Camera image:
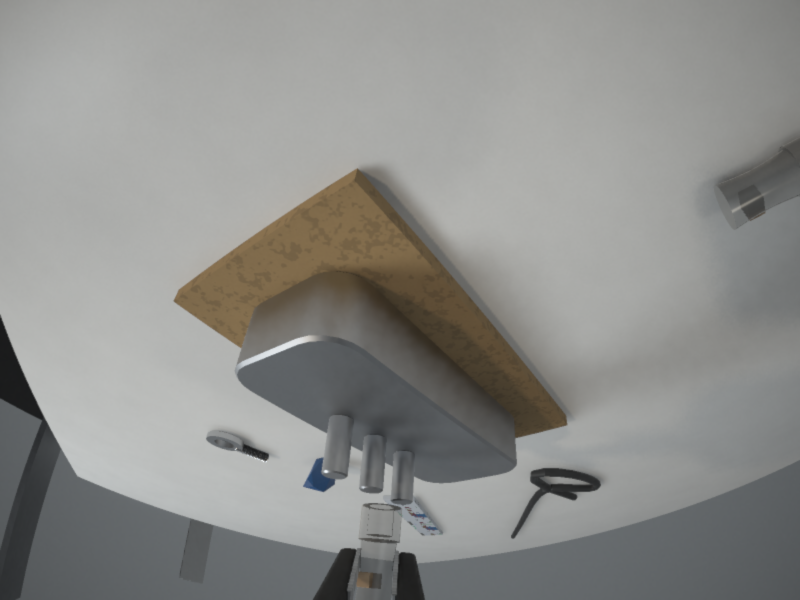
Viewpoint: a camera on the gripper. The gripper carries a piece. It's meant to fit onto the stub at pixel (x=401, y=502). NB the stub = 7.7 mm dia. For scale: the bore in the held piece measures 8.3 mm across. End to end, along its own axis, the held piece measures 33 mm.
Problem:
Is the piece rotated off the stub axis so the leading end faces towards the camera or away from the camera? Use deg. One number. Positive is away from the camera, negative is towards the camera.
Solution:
-2.3
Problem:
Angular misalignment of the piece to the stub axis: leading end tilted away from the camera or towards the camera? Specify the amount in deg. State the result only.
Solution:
Towards, 2.3°
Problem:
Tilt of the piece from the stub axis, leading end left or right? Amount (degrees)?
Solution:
Right, 0.7°
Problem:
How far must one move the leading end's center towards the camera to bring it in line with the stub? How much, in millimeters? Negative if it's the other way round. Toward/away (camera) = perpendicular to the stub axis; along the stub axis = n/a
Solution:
-4
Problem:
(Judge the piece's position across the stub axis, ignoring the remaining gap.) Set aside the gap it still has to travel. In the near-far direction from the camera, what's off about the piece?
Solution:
It's too near the camera.
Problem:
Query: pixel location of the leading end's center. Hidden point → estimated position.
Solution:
(382, 507)
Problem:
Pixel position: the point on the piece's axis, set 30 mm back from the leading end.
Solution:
(374, 593)
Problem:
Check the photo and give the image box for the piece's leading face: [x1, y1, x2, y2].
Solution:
[361, 502, 402, 510]
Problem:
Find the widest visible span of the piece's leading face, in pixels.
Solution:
41 px
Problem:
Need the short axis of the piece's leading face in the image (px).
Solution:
7 px
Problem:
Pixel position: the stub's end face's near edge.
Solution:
(401, 500)
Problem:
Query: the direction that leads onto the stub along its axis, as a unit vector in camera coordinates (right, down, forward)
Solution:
[0.06, -0.76, 0.64]
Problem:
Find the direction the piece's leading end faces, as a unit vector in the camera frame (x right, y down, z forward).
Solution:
[0.07, -0.79, 0.61]
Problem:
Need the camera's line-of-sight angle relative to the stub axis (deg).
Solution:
76.8°
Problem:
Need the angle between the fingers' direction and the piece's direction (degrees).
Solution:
54.6°
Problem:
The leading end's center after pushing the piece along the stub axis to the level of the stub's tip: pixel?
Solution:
(382, 498)
